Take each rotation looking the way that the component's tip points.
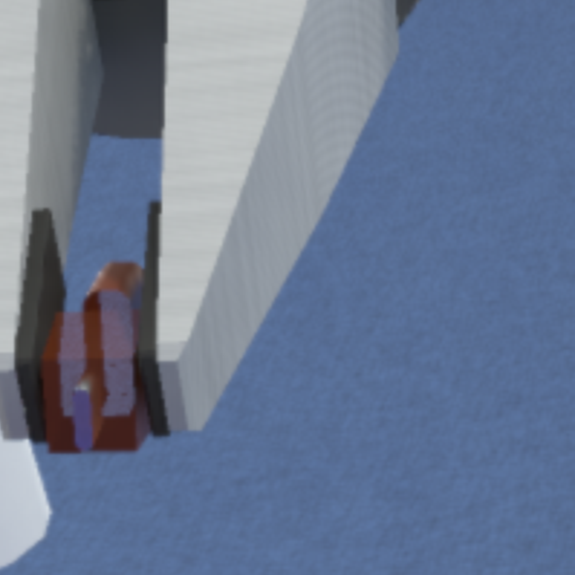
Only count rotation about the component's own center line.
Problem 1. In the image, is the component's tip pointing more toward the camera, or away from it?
toward
